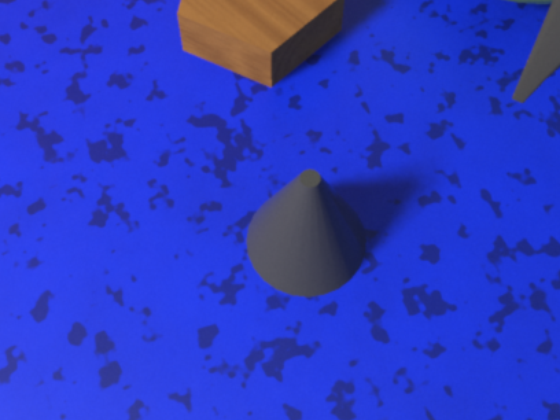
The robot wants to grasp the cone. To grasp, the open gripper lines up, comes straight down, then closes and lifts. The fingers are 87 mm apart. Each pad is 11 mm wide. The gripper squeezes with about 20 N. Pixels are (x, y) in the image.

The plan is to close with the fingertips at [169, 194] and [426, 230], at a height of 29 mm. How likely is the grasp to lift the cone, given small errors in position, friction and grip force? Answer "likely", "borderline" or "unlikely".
borderline
